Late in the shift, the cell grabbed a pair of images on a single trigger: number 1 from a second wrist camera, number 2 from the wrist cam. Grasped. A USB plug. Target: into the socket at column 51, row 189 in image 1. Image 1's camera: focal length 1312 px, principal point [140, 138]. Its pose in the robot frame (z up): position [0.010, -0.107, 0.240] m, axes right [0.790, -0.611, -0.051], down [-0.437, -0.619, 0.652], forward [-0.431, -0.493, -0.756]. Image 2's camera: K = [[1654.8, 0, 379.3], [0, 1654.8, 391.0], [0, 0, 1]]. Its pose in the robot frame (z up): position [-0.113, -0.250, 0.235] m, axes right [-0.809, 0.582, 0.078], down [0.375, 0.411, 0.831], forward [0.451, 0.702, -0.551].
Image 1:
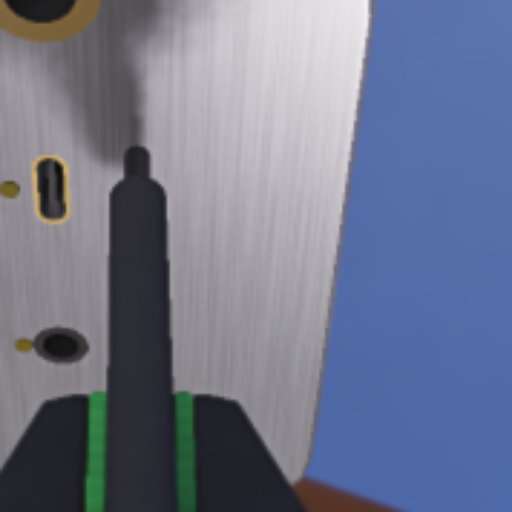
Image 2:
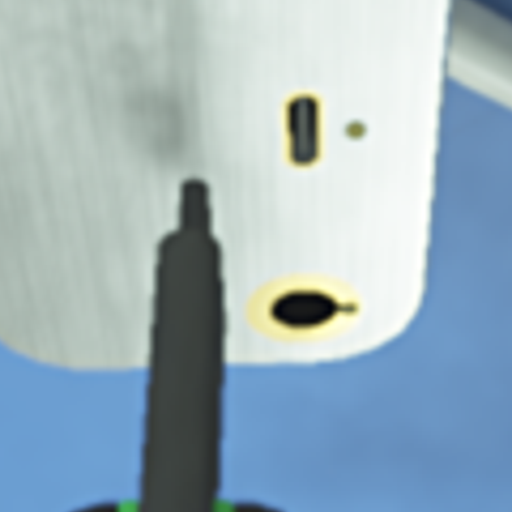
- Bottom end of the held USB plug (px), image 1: [137, 177]
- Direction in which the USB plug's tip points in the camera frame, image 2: [-0.02, -0.84, 0.54]
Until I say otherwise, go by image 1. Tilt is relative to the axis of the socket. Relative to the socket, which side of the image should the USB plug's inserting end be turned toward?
Right
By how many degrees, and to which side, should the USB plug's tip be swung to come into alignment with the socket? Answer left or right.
3.4 degrees, right
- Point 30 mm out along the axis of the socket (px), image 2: [326, 451]
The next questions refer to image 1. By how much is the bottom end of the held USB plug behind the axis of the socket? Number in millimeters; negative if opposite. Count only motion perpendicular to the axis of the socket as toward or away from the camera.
-6.1
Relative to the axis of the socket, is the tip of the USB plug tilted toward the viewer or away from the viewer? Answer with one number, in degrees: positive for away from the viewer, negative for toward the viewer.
1.3
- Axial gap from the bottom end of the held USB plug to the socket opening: 3.3 mm
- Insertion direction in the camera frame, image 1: [0.05, -0.65, 0.76]
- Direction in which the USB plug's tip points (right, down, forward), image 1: [-0.01, -0.64, 0.77]
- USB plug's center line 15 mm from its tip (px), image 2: [188, 363]
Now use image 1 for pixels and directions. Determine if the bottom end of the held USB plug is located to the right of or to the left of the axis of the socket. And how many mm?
8.2 mm right
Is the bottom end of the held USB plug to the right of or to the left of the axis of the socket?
Right
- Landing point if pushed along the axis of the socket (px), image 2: [196, 177]
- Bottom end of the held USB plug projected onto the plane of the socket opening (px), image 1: [139, 154]
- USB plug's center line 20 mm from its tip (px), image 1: [139, 336]
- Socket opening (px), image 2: [303, 130]
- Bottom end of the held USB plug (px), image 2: [197, 208]
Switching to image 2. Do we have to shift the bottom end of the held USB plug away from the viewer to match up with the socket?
No
